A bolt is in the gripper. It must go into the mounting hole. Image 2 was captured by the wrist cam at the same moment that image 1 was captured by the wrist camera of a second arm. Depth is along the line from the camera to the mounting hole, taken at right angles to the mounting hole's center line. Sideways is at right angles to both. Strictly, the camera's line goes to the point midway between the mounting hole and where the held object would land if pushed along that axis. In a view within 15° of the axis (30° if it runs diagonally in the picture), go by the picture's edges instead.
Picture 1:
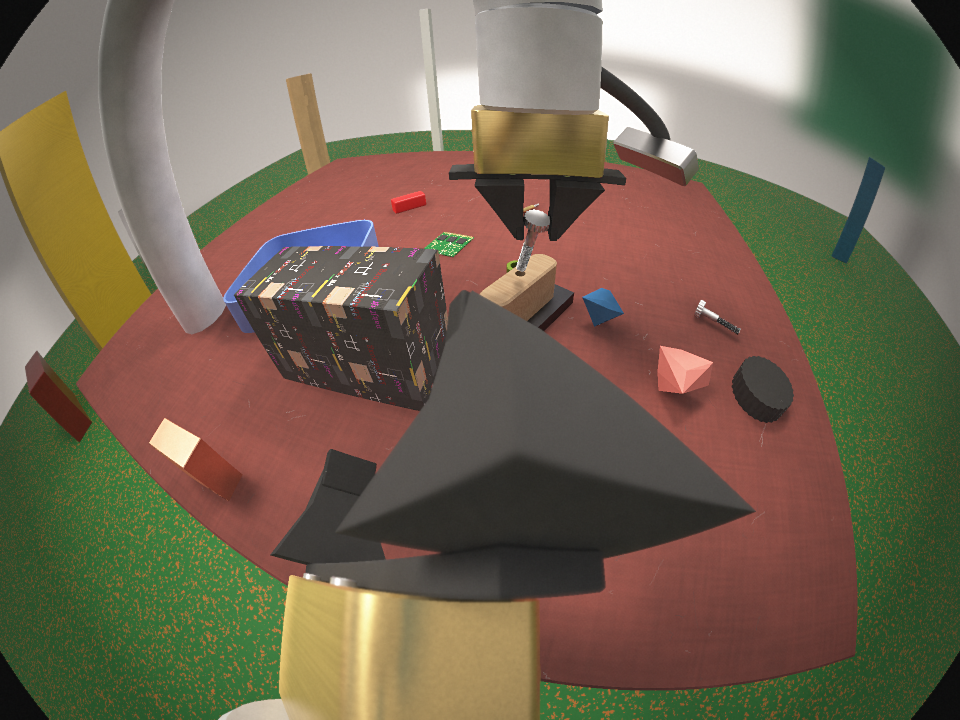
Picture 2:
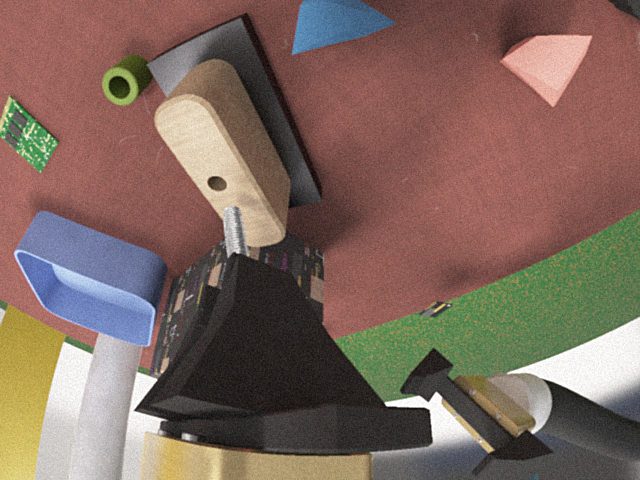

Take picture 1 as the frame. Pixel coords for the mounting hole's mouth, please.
(520, 273)
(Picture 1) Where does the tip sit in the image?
(521, 268)
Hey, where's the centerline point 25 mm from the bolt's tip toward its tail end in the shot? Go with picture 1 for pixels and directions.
(528, 245)
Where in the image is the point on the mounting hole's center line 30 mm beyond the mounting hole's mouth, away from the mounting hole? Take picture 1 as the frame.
(521, 242)
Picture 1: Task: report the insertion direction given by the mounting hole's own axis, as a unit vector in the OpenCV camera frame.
[0.05, 0.67, 0.74]
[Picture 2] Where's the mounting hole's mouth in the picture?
(217, 183)
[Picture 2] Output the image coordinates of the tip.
(231, 212)
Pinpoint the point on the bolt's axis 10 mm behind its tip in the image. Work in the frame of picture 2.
(234, 230)
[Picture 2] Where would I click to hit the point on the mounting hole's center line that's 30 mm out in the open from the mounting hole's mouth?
(198, 239)
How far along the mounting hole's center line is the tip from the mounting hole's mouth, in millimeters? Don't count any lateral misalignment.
11.5 mm
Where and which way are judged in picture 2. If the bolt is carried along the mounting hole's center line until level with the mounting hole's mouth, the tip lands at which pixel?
(237, 193)
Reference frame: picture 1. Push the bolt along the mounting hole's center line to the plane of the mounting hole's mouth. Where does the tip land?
(520, 279)
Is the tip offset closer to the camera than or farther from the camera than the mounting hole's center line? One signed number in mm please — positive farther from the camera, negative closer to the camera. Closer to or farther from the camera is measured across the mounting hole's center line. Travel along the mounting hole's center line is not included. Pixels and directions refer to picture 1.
-9.6
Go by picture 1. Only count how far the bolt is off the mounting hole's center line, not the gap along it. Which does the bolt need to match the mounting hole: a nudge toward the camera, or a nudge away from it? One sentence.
It needs a nudge away from the camera.
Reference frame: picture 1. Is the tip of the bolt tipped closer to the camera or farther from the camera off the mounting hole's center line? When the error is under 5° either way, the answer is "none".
Farther
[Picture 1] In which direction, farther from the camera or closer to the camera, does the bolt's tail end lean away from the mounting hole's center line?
Closer
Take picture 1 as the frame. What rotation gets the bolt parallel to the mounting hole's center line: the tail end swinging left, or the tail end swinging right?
Left
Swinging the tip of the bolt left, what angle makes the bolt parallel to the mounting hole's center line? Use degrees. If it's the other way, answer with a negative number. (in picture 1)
-12
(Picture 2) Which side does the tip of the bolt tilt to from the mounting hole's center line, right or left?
Left
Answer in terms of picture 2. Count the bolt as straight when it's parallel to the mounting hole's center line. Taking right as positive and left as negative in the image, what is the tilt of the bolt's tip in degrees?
-15°
